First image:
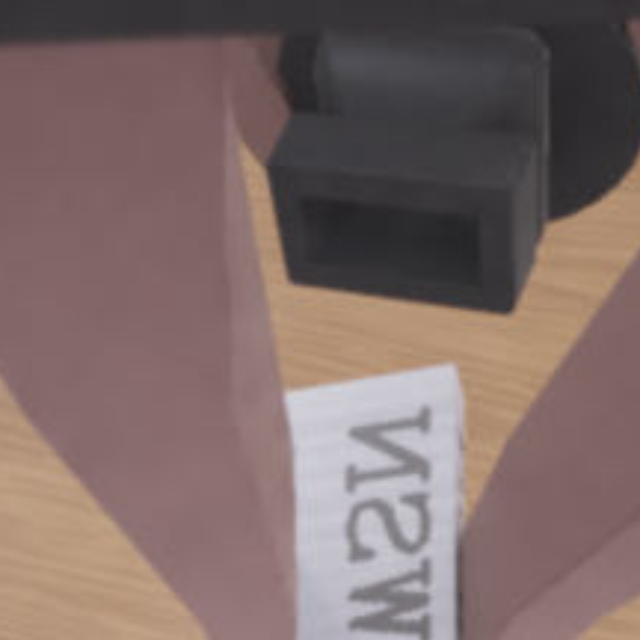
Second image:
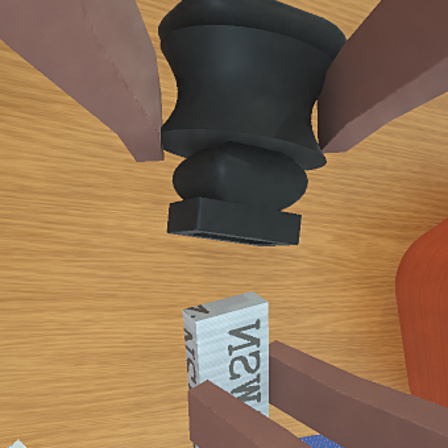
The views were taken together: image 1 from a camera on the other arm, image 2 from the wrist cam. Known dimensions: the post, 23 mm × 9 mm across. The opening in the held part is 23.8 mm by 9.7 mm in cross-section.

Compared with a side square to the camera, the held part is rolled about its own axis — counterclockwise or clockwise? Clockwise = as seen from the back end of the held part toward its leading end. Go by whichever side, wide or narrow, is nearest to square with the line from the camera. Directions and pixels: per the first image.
Clockwise
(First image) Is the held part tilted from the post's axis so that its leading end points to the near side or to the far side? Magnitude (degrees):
15 degrees to the near side
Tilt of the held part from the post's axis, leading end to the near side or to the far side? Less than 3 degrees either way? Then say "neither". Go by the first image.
Near side
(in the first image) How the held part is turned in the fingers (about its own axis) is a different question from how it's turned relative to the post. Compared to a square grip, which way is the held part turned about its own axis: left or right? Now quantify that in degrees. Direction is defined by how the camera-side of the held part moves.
27 degrees right
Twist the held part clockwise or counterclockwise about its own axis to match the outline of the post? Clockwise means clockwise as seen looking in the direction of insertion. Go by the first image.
Clockwise
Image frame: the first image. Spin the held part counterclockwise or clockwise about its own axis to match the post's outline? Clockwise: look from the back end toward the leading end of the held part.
Clockwise
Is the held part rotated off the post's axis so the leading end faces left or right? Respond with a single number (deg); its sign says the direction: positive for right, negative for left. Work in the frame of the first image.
-21
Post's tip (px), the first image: (368, 397)
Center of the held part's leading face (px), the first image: (390, 241)
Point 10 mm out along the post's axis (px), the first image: (368, 319)
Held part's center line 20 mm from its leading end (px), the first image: (446, 121)
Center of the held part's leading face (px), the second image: (232, 239)
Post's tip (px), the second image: (225, 305)
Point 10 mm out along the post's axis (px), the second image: (224, 273)
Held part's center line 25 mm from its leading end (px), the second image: (241, 146)
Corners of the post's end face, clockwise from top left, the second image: (182, 309), (252, 291), (268, 302), (195, 321)
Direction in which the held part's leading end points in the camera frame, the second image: [-0.09, 0.99, 0.07]
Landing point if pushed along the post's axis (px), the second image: (234, 303)
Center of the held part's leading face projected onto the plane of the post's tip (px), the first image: (391, 394)
